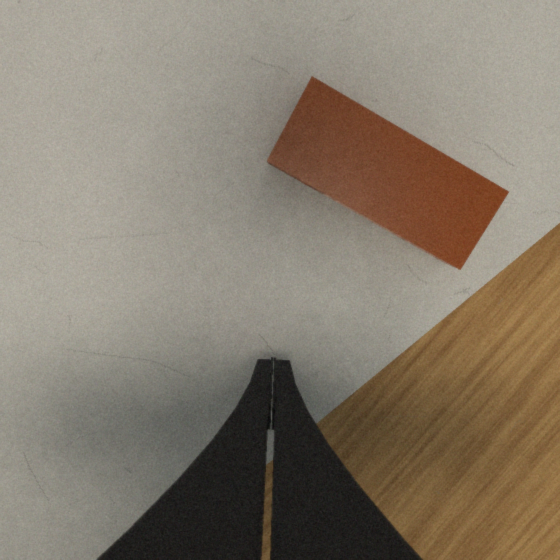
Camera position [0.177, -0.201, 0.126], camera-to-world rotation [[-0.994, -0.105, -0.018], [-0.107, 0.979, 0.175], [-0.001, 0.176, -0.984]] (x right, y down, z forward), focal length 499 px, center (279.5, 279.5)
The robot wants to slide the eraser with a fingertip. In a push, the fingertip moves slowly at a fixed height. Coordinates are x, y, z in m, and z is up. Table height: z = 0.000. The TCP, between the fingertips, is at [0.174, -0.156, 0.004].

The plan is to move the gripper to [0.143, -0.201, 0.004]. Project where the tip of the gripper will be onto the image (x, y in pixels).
[417, 209]

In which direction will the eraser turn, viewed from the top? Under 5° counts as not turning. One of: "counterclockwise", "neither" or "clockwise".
counterclockwise

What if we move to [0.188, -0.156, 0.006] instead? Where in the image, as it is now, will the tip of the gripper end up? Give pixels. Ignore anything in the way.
[219, 365]
